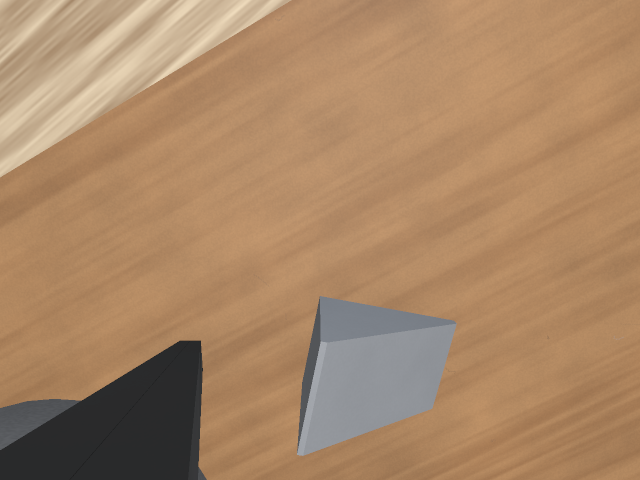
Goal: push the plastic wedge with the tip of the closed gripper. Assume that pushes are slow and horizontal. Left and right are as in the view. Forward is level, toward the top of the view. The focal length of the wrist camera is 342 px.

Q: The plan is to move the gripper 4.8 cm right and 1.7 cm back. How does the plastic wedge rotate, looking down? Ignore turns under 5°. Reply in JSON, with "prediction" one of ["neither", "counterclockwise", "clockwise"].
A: {"prediction": "counterclockwise"}
